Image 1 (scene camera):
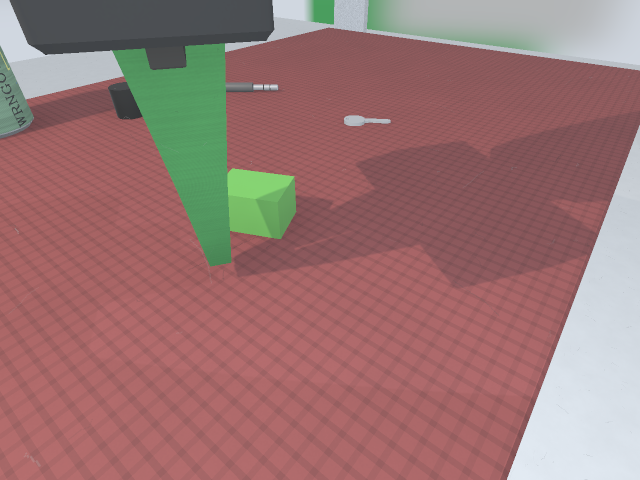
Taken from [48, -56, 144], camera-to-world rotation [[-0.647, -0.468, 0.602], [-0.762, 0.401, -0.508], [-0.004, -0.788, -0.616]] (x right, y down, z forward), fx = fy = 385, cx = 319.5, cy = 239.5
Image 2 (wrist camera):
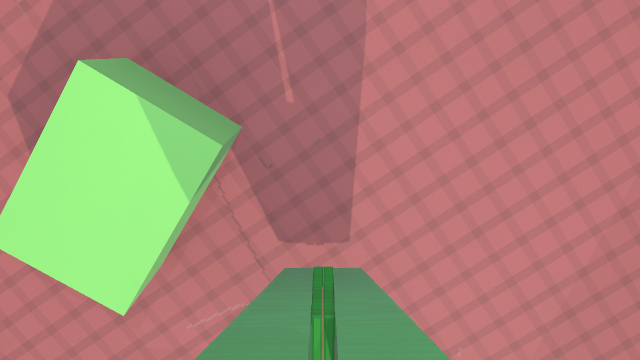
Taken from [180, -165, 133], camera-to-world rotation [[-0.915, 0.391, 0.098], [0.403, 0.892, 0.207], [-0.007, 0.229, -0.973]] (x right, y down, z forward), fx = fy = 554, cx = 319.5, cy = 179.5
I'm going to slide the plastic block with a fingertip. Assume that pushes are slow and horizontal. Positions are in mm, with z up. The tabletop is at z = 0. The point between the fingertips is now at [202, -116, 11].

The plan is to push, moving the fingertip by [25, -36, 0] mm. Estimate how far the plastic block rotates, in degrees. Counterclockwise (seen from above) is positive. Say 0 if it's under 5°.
0

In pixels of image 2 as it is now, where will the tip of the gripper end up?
[159, 193]

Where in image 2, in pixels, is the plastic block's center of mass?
[125, 179]

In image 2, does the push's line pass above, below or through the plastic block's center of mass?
Through it
